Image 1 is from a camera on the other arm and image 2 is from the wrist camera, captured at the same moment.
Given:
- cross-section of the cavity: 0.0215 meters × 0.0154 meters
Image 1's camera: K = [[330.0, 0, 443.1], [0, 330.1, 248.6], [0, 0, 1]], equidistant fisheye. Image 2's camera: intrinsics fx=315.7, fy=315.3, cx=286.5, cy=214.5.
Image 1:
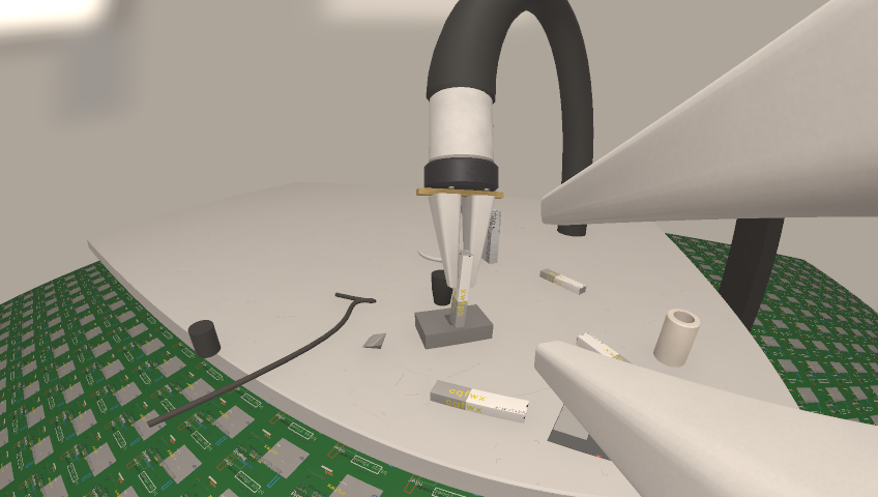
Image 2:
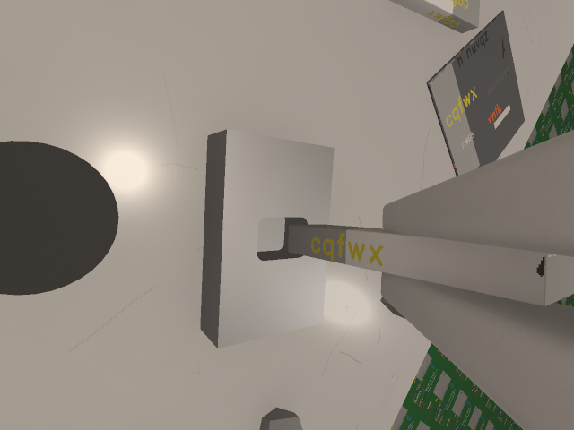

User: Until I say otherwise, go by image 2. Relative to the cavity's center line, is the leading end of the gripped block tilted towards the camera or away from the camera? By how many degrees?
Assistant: 1° away

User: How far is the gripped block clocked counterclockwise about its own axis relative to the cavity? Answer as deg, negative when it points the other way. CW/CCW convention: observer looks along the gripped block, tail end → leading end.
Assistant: 0

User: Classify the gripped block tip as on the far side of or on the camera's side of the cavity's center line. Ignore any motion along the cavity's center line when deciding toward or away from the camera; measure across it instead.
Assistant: far side

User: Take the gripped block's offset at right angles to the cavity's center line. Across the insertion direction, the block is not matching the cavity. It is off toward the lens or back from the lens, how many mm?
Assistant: Back from the lens, 10 mm.

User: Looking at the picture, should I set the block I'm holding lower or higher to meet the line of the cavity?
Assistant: lower

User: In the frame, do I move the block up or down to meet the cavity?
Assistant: down

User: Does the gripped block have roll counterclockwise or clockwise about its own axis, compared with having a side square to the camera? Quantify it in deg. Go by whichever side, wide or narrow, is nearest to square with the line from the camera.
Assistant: 8° counterclockwise

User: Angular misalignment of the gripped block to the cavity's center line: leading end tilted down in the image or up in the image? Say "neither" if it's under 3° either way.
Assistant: down

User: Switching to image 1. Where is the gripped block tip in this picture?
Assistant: (456, 323)

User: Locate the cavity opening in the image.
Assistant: (453, 319)

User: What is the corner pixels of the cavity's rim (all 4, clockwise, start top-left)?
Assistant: (443, 315), (457, 313), (464, 323), (450, 325)

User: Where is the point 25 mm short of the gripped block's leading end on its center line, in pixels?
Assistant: (459, 301)

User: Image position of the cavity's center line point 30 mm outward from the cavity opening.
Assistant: (454, 293)

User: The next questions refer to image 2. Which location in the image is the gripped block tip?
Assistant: (305, 237)

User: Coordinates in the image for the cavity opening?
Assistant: (283, 238)

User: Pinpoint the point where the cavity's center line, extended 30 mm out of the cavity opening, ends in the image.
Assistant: (342, 254)

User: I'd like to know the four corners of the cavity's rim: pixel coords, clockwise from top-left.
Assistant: (258, 217), (308, 217), (305, 257), (256, 261)

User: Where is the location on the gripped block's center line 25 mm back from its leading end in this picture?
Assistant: (354, 244)

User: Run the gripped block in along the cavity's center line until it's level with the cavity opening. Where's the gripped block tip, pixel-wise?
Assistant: (305, 237)

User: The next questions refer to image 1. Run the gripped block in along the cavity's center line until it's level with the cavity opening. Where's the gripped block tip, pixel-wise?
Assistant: (456, 323)
